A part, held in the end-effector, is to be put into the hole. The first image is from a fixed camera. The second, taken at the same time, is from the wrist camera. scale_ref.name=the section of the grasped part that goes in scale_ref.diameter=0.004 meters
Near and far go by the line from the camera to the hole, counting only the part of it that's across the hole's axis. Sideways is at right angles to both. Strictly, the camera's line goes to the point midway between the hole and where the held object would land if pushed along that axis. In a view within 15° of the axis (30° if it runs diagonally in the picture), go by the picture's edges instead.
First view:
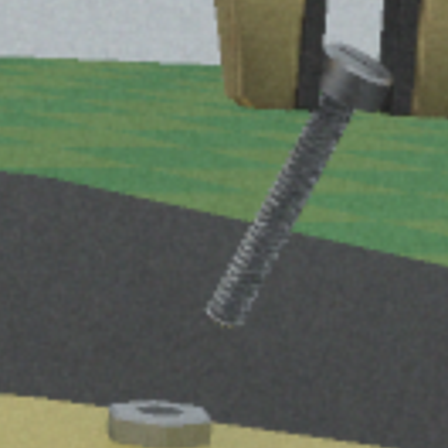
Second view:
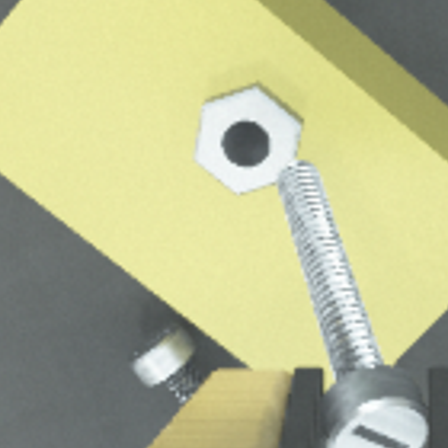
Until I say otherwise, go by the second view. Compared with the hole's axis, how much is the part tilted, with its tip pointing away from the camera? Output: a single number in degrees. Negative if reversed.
-15

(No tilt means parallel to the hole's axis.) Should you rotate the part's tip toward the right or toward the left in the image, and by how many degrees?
Toward the right, 22°

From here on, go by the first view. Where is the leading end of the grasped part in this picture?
(222, 318)

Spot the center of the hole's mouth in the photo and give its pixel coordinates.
(160, 410)

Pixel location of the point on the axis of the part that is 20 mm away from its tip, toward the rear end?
(313, 149)

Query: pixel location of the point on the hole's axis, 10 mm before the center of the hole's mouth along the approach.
(169, 310)

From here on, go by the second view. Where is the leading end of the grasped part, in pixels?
(297, 176)

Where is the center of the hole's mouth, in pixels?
(246, 144)

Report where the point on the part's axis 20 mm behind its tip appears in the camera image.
(348, 336)

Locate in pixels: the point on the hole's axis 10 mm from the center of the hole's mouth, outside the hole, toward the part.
(231, 177)

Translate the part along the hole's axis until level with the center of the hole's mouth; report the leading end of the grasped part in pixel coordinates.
(305, 145)

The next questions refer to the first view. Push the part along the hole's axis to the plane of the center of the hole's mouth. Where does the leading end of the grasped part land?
(214, 410)

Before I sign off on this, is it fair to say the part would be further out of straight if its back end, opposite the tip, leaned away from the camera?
No

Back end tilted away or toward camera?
toward
